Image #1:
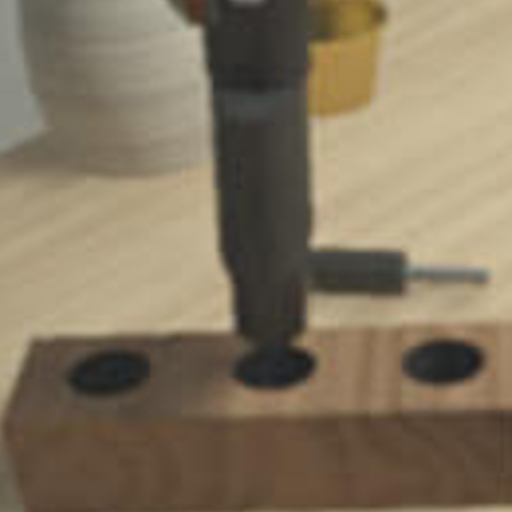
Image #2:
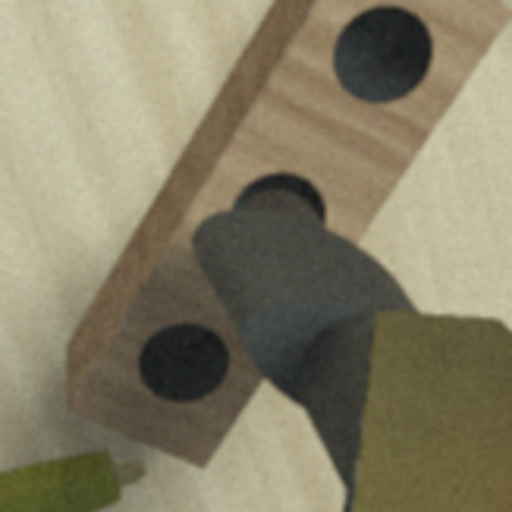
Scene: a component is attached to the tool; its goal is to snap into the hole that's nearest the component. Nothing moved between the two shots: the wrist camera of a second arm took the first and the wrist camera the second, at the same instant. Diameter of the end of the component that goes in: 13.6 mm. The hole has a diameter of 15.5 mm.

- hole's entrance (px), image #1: (275, 367)
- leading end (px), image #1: (271, 325)
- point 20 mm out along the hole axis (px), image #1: (260, 268)
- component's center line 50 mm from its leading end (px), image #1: (257, 56)
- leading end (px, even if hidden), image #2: (273, 230)
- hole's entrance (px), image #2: (278, 217)
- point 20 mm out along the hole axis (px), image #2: (298, 273)
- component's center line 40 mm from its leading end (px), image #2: (345, 344)
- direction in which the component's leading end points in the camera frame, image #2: [-0.16, -0.39, 0.91]
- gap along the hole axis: 7.4 mm
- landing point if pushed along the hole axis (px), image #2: (266, 211)
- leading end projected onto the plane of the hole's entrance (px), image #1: (276, 360)
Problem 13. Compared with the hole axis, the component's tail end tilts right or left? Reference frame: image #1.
right
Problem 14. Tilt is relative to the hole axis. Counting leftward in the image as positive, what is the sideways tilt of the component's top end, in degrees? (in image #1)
-5°
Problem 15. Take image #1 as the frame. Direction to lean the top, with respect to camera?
Away from the camera.
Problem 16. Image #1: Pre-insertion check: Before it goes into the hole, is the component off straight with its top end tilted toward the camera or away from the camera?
Its top end is tilted 3° toward the camera.
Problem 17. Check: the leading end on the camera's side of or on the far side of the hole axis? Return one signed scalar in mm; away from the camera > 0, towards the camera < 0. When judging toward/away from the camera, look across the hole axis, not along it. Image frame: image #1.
2.2
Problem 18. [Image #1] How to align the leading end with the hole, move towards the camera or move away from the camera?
towards
